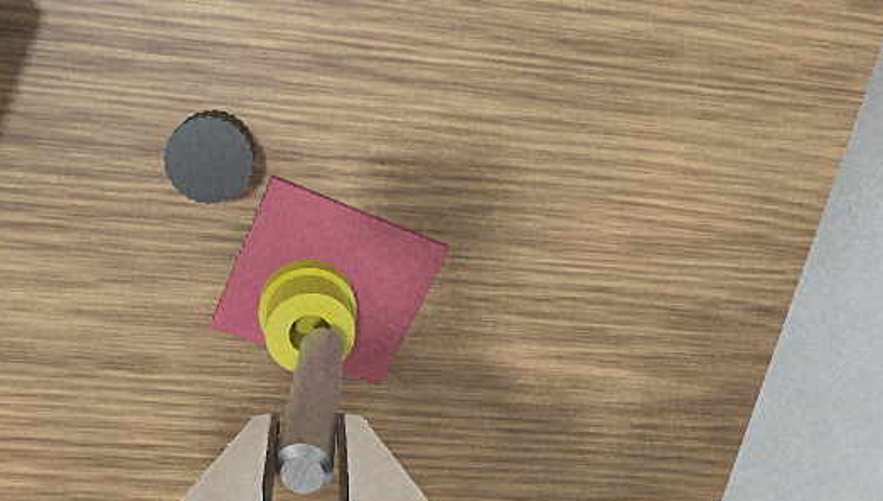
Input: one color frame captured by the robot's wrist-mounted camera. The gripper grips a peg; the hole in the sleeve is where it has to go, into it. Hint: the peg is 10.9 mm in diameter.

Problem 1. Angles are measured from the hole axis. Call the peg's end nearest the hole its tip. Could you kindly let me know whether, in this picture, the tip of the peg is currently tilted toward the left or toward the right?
The tip is tilted toward the right.

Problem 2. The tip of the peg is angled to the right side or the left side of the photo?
It is angled to the right side.

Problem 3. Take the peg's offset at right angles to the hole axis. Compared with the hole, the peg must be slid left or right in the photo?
Left

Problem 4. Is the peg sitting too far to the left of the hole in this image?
No
